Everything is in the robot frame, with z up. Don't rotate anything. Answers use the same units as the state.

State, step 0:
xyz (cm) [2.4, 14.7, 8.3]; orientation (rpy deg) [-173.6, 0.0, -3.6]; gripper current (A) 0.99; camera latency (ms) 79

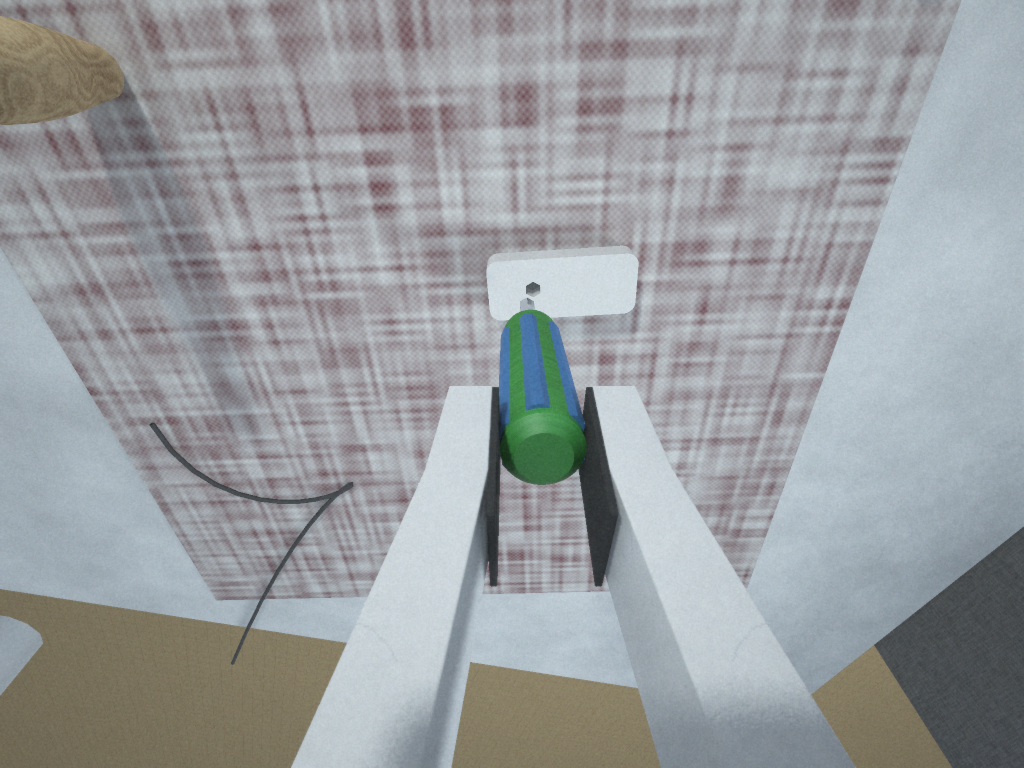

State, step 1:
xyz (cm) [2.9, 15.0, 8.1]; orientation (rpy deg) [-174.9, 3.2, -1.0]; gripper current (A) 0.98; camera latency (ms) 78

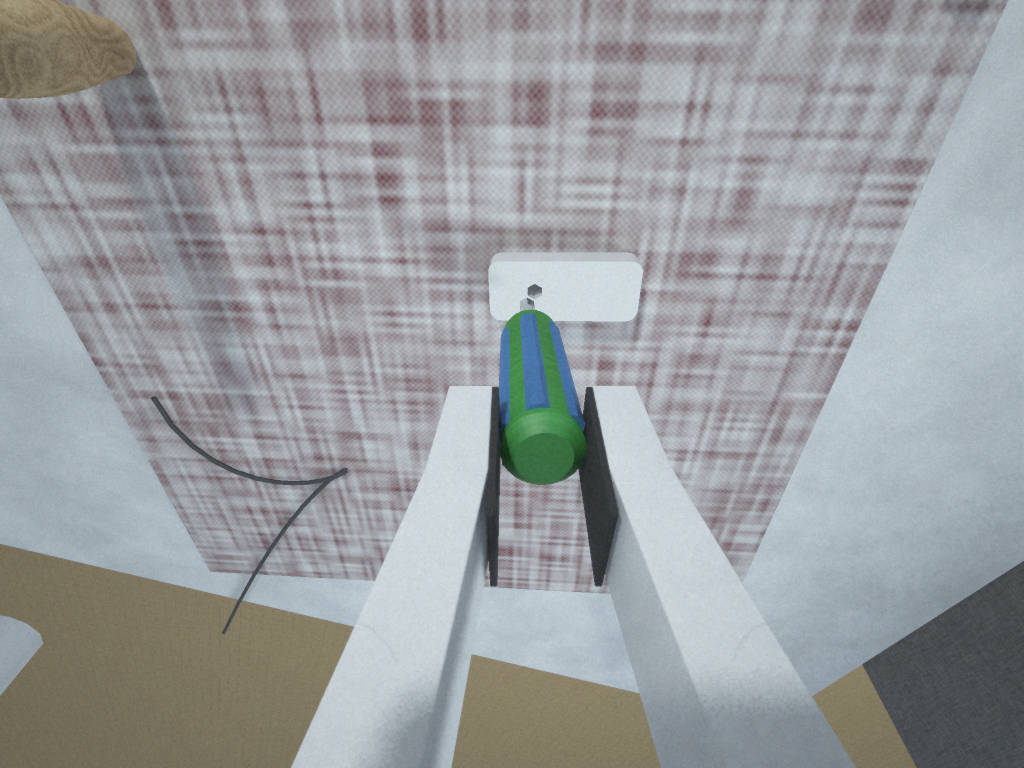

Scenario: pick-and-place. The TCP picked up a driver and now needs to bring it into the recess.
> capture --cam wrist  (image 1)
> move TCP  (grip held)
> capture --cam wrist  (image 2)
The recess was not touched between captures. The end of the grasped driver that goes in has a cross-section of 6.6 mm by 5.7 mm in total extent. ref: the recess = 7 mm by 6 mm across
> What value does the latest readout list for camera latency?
78 ms
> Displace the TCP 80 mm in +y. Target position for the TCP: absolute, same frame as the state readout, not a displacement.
[2.9, 23.0, 8.1]
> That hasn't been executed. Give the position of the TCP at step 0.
[2.4, 14.7, 8.3]
